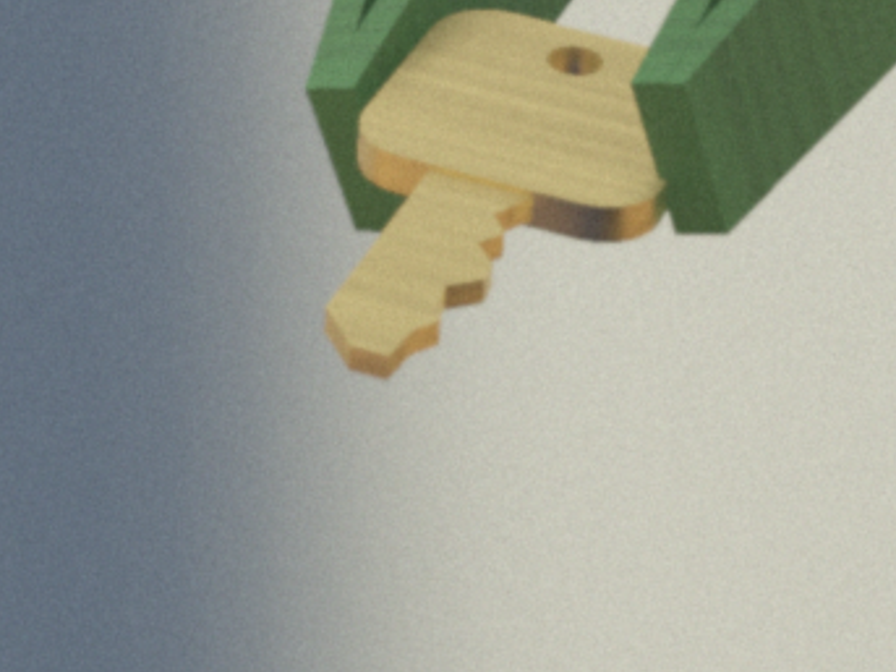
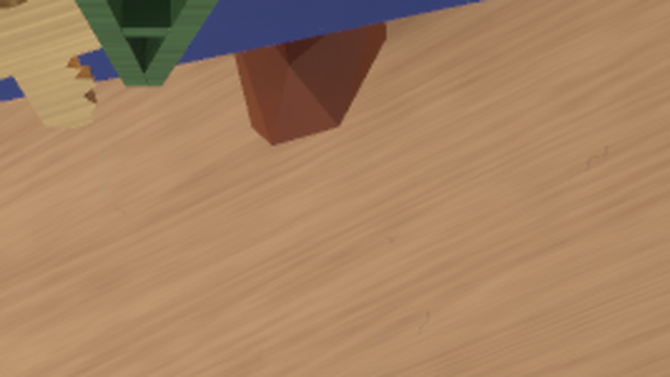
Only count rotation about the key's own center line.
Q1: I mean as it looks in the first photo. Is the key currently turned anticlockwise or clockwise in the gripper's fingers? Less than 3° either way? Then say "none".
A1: Clockwise

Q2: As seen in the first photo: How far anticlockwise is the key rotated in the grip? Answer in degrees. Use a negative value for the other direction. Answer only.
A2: -18

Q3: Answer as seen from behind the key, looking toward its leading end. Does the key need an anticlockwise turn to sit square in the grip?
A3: No
